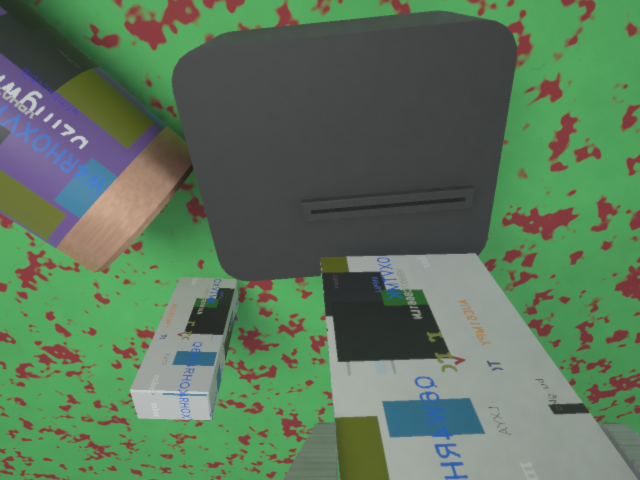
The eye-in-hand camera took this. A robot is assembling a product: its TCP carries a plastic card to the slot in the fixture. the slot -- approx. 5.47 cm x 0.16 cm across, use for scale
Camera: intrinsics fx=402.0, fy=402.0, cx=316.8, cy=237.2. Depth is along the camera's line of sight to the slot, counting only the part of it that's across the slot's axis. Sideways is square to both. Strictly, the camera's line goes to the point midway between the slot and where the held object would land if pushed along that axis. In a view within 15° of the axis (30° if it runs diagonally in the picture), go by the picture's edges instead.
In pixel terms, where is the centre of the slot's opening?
(387, 205)
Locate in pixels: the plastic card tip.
(398, 256)
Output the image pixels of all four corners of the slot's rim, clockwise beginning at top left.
(312, 210), (463, 197), (462, 201), (313, 214)
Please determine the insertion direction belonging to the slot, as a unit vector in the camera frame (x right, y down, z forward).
[-0.01, -0.53, 0.85]
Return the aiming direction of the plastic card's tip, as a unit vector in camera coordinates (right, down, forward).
[-0.04, -0.50, 0.87]
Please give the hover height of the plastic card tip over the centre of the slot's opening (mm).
12.7 mm
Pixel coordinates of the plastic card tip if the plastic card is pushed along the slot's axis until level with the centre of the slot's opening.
(392, 236)
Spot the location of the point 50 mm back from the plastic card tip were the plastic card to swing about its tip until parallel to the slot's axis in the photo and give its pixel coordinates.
(436, 375)
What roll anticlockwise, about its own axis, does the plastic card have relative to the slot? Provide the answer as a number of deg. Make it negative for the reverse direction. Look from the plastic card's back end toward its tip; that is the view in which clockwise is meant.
-5
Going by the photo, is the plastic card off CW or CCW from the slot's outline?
It's off 5° CW.
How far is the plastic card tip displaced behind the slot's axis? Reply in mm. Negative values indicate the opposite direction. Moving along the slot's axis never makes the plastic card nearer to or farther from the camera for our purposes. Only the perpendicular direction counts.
13.1
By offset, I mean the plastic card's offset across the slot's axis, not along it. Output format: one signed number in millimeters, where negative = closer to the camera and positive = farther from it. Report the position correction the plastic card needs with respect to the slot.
-13.1
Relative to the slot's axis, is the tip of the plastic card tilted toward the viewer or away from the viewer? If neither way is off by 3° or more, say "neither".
neither
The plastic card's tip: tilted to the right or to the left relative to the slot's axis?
left
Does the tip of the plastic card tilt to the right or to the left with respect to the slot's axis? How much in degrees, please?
left, 2°
